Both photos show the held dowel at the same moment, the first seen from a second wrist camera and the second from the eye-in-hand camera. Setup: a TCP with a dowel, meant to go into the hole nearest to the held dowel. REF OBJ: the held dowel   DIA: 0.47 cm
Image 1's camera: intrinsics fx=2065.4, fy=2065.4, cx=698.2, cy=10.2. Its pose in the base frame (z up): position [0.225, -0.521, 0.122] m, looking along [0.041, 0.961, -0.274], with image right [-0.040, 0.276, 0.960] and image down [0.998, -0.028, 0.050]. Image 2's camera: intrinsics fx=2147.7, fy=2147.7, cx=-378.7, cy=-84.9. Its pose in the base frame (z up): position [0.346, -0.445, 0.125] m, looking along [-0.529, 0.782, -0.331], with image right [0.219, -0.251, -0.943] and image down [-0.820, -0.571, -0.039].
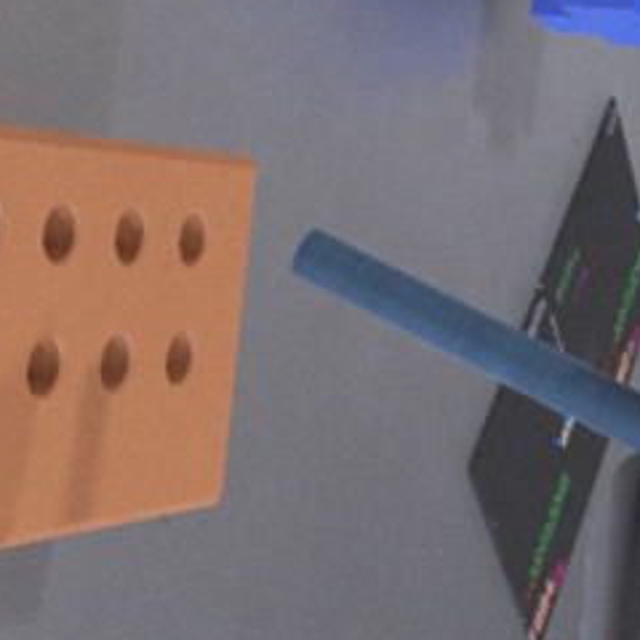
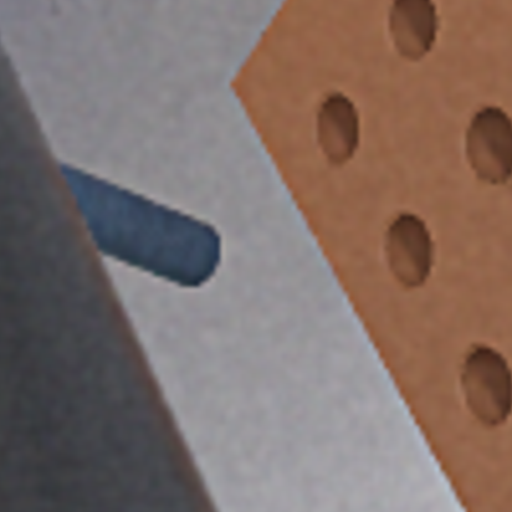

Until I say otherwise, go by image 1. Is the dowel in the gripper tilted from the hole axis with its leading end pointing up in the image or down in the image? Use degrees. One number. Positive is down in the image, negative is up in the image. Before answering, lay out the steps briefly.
Leading end at [305, 251]
30 mm back along its center line: [593, 398]
If it were straight, that would be at [617, 279]
The difference has a component of 121.8 px down in the image
At about 11.53 px/mm, that's 121.8 / 11.53 = 10.6 mm
Its rear end leans asin(10.6 / 30) = 21° that way, so its leading end points up in the image
Final answer: -21
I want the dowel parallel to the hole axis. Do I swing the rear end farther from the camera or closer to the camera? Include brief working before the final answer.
If it were straight, the dowel would be seen about 64° from end-on
It's seen about 71° from end-on
Its rear end leans 71 - 64 = 7° farther from the camera, so its leading end points closer to the camera
Final answer: closer
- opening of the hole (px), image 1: [132, 236]
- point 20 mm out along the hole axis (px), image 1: [326, 254]
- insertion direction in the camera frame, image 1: [-0.96, -0.05, 0.27]
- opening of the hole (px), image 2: [405, 250]
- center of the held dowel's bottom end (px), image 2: [194, 254]
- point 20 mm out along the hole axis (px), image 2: [169, 254]
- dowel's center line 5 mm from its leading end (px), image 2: [145, 234]
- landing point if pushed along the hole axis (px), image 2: [404, 251]
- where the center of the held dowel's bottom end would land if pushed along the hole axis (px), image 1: [132, 235]
